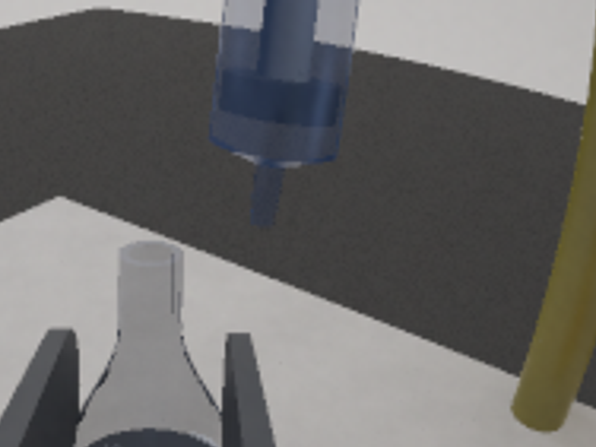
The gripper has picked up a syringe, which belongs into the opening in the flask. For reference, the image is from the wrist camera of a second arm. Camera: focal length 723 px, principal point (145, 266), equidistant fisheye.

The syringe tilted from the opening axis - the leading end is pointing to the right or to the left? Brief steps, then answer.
Leading end at (261, 223)
30 mm back along its center line: (286, 44)
If it were straight, that would be at (270, 43)
The difference has a component of 16.7 px to the right
At about 6.34 px/mm, that's 16.7 / 6.34 = 2.6 mm
Its tail end leans asin(2.6 / 30) = 5° that way, so its leading end points to the left
Answer: left

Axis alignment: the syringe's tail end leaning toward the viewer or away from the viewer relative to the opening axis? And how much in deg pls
away, 4°

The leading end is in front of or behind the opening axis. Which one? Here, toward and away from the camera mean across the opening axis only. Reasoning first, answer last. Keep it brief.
Leading end at (261, 223), opening at (150, 252)
Gap along the axis ≈ 0.4 mm
Pushed straight in, it lands at (261, 225)
Its miss has a component of 31.6 px away from the viewer
Scale that way ≈ 2.39 px/mm
Offset = 31.6 / 2.39 = 13.2 mm
Answer: behind
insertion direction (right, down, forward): [0.00, 0.91, 0.42]
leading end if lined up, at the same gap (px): (150, 250)
